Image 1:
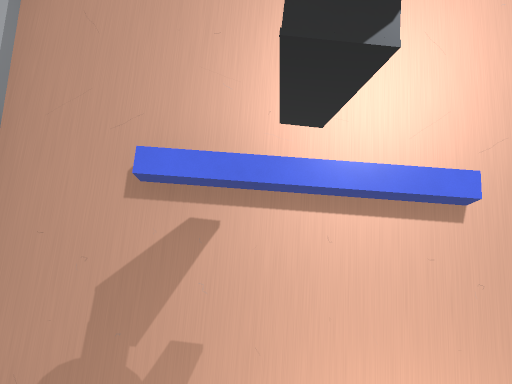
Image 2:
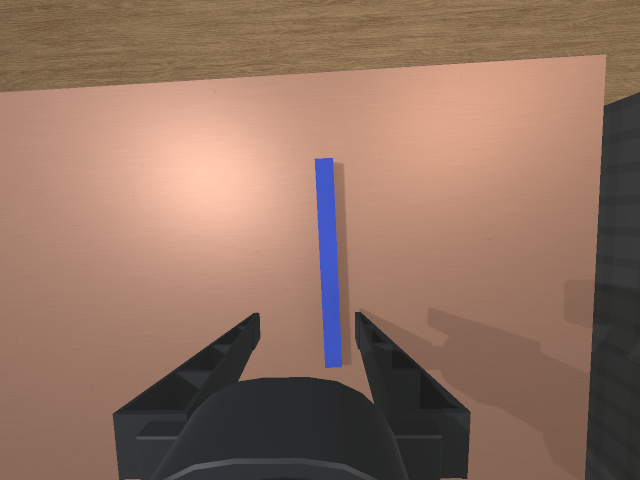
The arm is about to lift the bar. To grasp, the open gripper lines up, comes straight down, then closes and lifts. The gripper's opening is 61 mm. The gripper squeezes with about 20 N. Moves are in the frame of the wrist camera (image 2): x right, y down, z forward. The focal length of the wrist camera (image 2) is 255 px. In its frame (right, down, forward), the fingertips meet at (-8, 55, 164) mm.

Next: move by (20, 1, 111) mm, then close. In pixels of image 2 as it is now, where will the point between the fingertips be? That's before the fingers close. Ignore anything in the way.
(330, 291)

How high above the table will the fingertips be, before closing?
25 mm

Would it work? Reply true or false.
false

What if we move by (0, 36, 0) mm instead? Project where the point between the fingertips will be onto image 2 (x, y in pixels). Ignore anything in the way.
(307, 381)

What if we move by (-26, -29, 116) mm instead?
(288, 263)

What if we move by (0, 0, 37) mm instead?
(309, 309)

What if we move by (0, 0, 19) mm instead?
(308, 316)
